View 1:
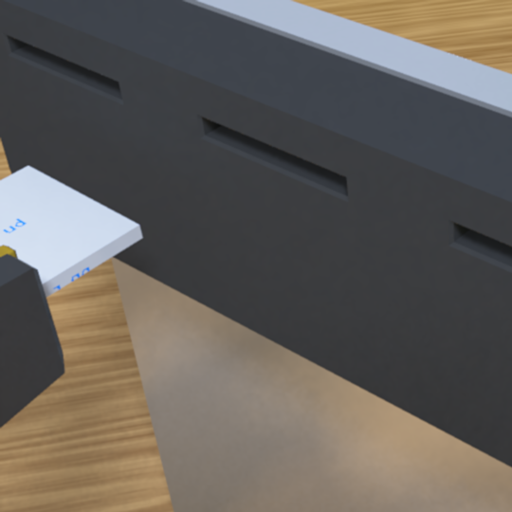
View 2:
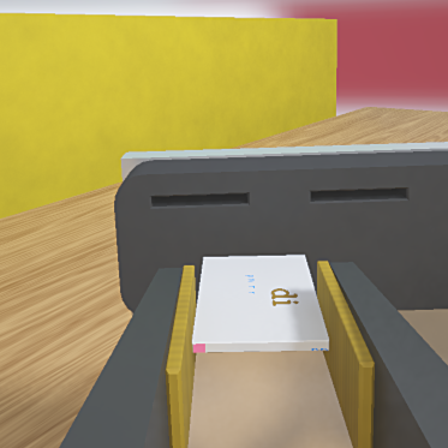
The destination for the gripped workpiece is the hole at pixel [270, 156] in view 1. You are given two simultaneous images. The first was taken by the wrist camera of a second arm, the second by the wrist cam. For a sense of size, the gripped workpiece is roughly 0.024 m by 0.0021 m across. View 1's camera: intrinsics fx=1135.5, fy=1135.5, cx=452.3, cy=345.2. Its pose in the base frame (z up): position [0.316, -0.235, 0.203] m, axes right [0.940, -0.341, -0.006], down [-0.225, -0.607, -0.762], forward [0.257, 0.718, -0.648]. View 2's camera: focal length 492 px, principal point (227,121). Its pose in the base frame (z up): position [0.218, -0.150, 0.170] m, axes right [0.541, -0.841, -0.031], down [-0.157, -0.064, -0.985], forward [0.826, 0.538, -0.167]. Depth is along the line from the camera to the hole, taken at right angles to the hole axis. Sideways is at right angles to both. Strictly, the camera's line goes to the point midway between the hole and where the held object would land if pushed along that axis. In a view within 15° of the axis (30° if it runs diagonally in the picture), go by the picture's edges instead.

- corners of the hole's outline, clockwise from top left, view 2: (310,192), (407,188), (407,199), (310,202)
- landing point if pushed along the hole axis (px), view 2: (251,243)
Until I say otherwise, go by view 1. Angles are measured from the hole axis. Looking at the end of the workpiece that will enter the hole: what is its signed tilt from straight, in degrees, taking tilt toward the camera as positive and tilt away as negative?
2°
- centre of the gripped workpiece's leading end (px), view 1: (84,199)
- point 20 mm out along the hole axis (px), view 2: (384,224)
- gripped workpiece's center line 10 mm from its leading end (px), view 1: (23,235)
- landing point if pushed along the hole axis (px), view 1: (138,169)
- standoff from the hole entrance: 9.6 mm
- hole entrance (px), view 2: (358,195)
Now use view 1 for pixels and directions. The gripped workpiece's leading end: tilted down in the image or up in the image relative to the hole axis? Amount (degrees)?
up, 1°
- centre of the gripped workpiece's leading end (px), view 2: (254,259)
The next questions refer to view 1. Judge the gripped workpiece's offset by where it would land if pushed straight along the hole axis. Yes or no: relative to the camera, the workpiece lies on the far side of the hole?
Yes
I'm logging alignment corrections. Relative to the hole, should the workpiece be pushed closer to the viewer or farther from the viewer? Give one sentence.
It should be pushed closer to the viewer.
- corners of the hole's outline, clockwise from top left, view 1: (199,118), (344,178), (345,198), (202,136)
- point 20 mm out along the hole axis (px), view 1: (146,230)
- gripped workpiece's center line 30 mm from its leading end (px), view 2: (260,339)
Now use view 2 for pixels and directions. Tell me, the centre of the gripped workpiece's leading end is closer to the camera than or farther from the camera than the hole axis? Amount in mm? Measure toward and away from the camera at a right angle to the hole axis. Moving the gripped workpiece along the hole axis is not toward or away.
farther, 0.5 mm
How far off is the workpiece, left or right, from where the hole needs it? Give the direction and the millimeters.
30.0 mm left
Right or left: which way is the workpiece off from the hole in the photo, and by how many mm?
Left, 30.0 mm
